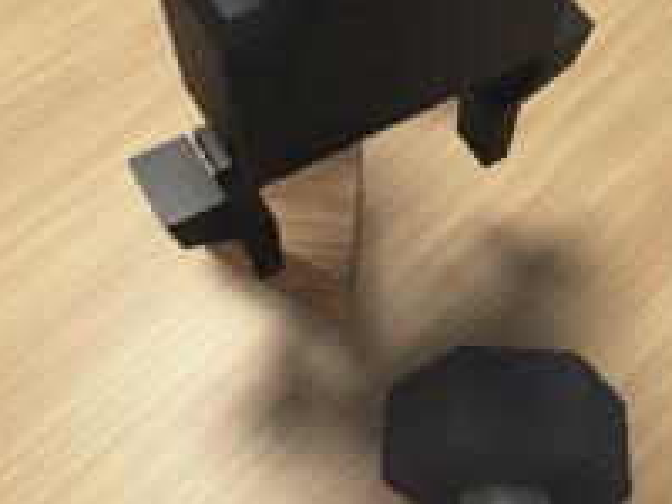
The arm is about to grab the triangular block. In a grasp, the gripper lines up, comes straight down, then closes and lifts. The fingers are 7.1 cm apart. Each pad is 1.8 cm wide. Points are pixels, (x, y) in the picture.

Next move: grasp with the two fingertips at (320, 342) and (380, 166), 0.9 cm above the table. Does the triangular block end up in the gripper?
Yes.
